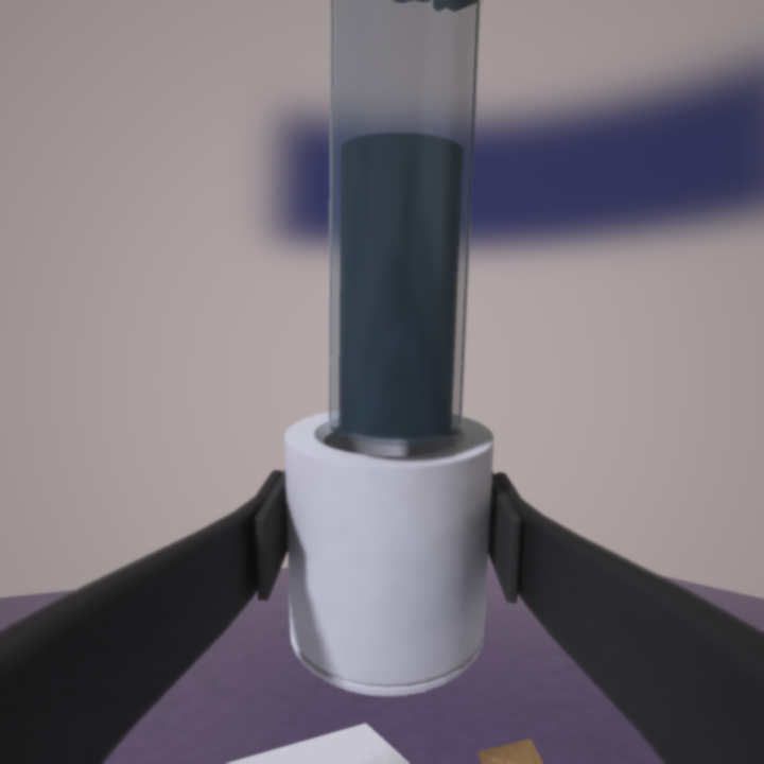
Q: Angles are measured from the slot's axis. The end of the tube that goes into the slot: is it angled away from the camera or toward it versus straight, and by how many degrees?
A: Toward the camera, 2°
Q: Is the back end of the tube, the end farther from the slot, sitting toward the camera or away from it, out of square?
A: Away from it
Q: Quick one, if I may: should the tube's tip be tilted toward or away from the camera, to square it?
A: Away
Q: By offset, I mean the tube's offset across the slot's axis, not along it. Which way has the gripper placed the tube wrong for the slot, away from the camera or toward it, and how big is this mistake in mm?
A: Toward the camera, 8.3 mm.
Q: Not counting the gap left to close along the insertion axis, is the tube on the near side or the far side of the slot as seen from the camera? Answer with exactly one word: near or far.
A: near
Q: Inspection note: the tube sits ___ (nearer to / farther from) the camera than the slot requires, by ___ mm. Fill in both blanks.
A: Nearer to, 8.3 mm
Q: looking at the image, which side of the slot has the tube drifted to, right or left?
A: right
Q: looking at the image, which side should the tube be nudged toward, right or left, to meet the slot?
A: left
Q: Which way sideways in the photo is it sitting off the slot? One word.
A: right
